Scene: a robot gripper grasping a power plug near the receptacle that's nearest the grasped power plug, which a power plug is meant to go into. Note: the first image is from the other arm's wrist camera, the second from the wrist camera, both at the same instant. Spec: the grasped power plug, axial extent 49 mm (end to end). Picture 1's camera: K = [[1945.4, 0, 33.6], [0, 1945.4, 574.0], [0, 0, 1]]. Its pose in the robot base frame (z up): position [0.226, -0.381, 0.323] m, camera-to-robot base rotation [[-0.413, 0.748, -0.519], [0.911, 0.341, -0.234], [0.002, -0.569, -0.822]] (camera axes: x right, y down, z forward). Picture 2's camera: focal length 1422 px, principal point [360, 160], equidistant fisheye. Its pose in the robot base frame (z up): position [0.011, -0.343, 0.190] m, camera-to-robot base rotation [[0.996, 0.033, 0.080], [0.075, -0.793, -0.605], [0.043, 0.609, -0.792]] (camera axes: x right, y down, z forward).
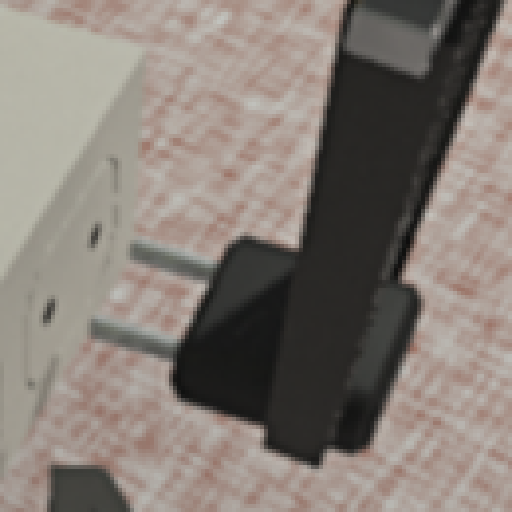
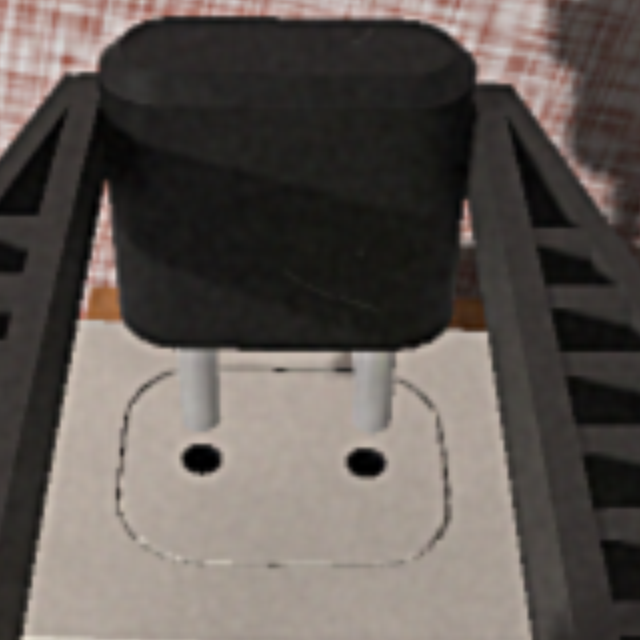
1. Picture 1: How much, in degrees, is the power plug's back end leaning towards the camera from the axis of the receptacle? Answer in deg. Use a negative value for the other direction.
-2
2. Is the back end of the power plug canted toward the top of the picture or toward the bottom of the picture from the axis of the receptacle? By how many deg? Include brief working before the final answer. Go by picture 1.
Tip at [111, 285]
30 mm back along its center line: [283, 338]
If it were straight, that would be at [281, 341]
The difference has a component of 3.9 px toward the top of the picture
At about 6.19 px/mm, that's 3.9 / 6.19 = 0.6 mm
Its back end leans asin(0.6 / 30) = 1° that way, so its tip points toward the bottom of the picture
Answer: 1° up
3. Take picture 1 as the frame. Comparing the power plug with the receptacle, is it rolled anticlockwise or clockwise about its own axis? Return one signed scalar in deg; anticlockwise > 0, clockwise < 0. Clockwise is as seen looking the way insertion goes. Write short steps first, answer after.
Across its tip, its midline runs from [86, 333] to [136, 239]
Matched to the receptacle, that would run from [86, 334] to [136, 239]
So it's rolled about 1° clockwise
Answer: -1
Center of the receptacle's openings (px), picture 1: [72, 273]
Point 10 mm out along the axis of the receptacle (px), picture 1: [127, 291]
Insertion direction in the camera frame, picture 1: [-0.91, -0.34, 0.23]
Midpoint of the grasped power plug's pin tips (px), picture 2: [286, 421]
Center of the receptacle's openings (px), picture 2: [284, 461]
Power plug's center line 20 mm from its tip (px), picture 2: [286, 288]
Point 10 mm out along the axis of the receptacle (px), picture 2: [287, 403]
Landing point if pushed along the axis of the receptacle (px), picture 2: [284, 462]
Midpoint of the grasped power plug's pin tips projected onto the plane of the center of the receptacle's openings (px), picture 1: [72, 272]
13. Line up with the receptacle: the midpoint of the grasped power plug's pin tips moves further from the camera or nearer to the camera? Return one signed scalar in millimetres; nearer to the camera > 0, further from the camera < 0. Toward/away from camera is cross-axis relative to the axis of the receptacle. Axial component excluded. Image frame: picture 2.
-0.2
